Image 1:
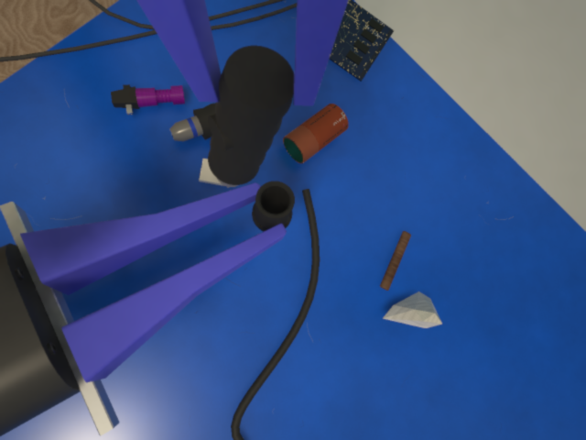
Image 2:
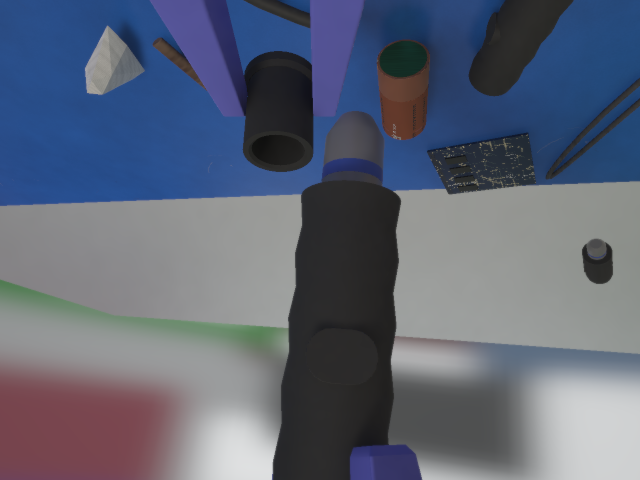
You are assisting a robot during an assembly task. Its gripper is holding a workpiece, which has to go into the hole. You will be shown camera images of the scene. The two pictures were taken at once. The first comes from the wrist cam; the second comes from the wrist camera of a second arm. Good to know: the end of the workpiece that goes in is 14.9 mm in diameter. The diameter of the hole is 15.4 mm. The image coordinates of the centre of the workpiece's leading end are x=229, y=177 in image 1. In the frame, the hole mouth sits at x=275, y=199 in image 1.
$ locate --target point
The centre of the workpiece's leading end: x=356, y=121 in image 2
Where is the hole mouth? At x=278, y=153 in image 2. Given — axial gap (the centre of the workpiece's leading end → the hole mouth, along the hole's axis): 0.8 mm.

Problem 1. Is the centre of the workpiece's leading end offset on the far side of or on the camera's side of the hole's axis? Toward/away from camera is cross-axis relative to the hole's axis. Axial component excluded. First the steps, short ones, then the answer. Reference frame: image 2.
Image 2: leading end at x=356, y=121, hole at x=278, y=153
Image 1: leading end at x=229, y=177, hole at x=275, y=199
Let g be the gap along the axis, d the offset away from image 2's camera, and s the offset to the right in image 2
s ≈ 21.3 mm
In image 2 it looks -9.4 mm out along the axis: 0.82 g + 0.56 d - 0.06 s = -9.4
In image 1 it looks -25.7 mm across the axis (right is positive): 0.76 d - 0.65 s = -25.7
Solving: g = 0.7 mm, d = -15.6 mm
=> camera's side

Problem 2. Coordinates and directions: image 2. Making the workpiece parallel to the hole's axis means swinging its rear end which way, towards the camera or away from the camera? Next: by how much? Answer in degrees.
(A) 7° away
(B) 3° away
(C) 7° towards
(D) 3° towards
C

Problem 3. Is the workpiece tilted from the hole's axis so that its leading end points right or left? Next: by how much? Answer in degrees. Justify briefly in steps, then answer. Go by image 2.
Leading end at x=356, y=121
50 mm back along its center line: x=342, y=316
If it were straight, that would be at x=364, y=313
The difference has a component of 19.5 px left
At about 4.59 px/mm, that's 19.5 / 4.59 = 4.2 mm
Its rear end leans asin(4.2 / 50) = 5° that way, so its leading end points right
=> 5° right

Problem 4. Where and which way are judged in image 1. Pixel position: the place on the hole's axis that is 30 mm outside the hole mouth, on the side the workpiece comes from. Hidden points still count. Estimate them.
x=280, y=177

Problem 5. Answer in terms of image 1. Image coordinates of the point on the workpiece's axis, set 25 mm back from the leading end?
x=235, y=158

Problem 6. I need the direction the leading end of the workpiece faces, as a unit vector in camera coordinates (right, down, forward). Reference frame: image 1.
[-0.26, 0.25, 0.93]

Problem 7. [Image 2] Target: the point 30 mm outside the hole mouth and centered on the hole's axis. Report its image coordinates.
x=273, y=248

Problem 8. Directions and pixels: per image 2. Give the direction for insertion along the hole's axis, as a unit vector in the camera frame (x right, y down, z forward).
[0.00, -0.92, 0.39]

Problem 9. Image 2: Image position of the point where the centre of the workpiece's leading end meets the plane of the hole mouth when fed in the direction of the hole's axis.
x=356, y=118

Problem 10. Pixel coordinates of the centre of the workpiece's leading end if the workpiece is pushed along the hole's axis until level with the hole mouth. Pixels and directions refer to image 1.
x=229, y=177

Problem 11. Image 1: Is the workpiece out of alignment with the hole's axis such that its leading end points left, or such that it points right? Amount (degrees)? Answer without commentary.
9° left
